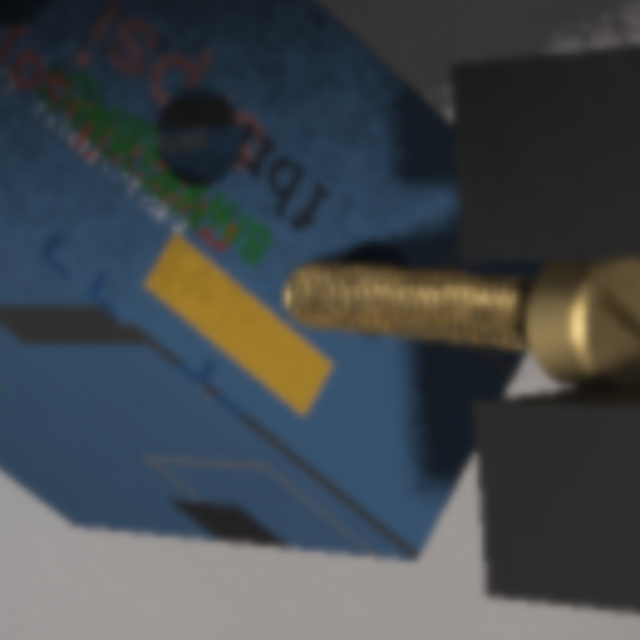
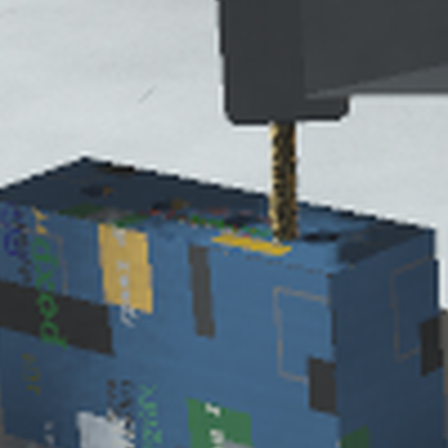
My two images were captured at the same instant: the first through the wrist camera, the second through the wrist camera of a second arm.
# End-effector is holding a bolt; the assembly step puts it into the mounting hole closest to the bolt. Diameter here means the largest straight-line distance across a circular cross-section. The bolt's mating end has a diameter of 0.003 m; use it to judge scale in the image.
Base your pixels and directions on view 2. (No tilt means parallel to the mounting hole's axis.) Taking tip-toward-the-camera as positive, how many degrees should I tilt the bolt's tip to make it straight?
3.9 degrees

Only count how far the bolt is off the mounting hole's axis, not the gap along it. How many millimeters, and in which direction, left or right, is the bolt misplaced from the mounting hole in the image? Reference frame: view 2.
3.9 mm, left

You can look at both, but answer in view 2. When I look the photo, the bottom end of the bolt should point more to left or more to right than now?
right

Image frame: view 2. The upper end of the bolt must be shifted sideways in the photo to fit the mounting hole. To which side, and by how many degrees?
Left, 2.8°
